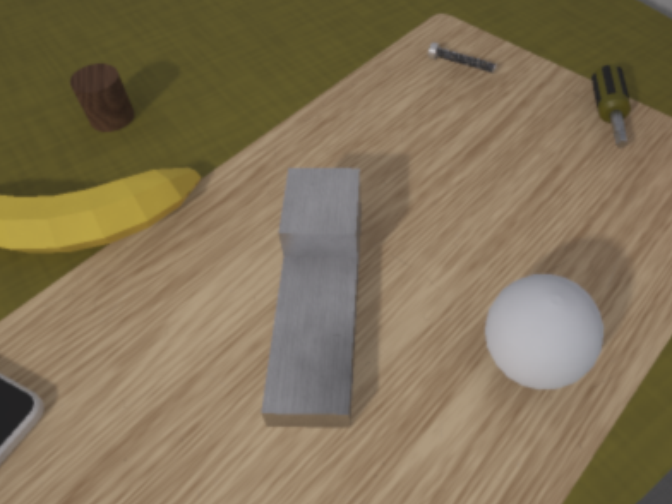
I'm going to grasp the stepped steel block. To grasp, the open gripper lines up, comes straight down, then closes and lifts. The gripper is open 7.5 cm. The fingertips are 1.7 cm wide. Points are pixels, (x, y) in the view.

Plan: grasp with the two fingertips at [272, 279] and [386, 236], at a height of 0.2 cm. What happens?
It swings in the fingers, since they grip too far from its center of mass.
